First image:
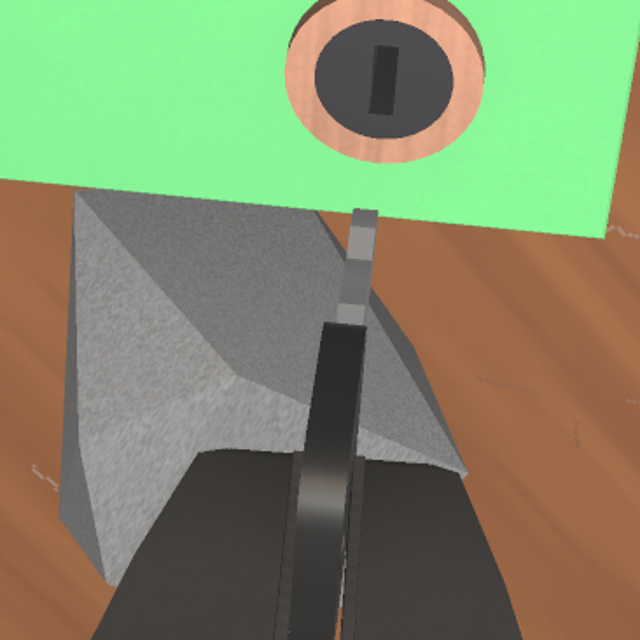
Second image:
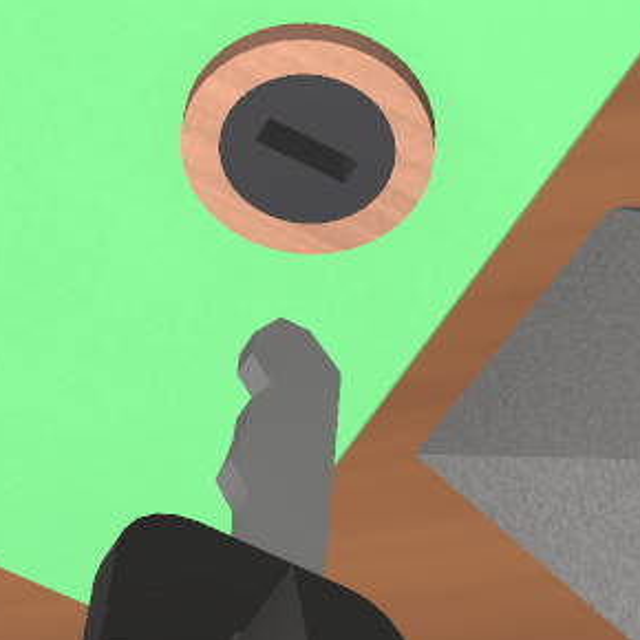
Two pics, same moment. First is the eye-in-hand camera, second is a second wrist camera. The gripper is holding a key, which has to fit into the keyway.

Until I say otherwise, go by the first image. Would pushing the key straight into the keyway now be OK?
Yes. It's lined up and straight, so push it straight in.
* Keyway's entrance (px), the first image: (383, 80)
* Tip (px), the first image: (365, 219)
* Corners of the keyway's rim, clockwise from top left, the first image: (374, 44), (399, 47), (392, 115), (369, 113)
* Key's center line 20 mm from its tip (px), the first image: (345, 365)
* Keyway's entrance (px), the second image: (307, 150)
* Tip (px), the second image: (288, 334)
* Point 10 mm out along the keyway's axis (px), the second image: (299, 224)
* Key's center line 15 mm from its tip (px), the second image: (272, 475)
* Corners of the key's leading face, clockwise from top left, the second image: (280, 316), (309, 330), (295, 351), (266, 338)
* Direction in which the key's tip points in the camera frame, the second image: [0.07, -0.61, 0.79]
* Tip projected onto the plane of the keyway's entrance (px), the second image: (307, 150)
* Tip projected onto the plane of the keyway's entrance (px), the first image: (383, 80)
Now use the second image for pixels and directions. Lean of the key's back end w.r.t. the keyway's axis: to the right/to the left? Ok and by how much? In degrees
0°
